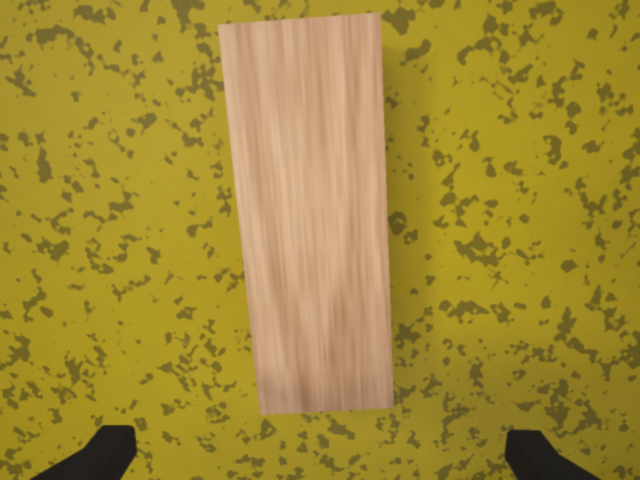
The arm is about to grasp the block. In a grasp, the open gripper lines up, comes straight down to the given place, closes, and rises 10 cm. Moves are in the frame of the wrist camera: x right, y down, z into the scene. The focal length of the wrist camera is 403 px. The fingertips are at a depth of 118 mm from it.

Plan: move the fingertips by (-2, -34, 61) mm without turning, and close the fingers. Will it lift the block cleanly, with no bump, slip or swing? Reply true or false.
true
